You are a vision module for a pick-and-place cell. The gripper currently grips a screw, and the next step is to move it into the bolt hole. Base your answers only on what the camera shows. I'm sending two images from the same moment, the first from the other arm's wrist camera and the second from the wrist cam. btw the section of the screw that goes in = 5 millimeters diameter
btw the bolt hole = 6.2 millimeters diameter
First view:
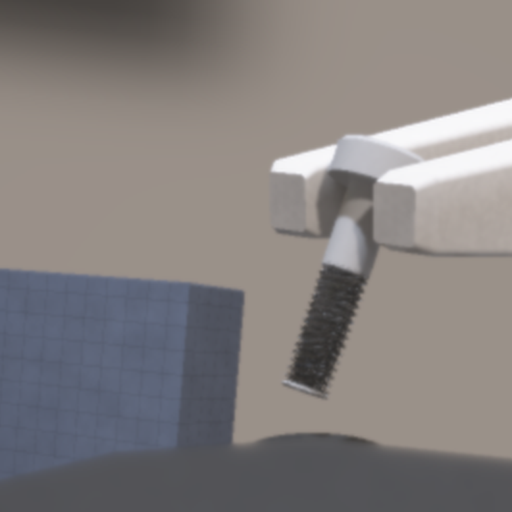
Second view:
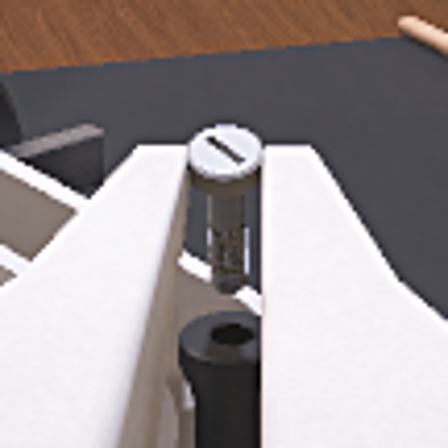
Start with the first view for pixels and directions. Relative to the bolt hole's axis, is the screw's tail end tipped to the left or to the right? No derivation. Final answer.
right

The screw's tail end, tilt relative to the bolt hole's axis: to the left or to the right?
right

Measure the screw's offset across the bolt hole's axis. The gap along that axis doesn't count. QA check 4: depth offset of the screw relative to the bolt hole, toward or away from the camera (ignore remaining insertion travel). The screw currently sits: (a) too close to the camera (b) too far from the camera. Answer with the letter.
a

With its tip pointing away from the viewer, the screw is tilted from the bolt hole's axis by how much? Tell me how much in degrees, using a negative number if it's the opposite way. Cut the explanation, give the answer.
-16

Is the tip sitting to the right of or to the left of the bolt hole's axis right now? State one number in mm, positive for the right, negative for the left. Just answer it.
-1.3

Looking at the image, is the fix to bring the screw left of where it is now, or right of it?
The fix is to bring it right.
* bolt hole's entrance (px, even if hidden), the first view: [316, 450]
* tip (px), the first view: [304, 392]
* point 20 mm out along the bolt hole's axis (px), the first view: [320, 248]
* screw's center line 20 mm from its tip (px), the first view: [370, 196]
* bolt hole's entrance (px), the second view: [232, 334]
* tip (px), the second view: [228, 282]
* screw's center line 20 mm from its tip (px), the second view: [225, 175]
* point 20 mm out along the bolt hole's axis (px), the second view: [234, 195]
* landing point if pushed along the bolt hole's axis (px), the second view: [227, 325]
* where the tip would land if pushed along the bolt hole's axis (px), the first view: [303, 456]

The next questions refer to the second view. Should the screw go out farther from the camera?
No

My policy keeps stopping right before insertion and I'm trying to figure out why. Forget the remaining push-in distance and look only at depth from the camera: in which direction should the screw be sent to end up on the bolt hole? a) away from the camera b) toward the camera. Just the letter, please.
b
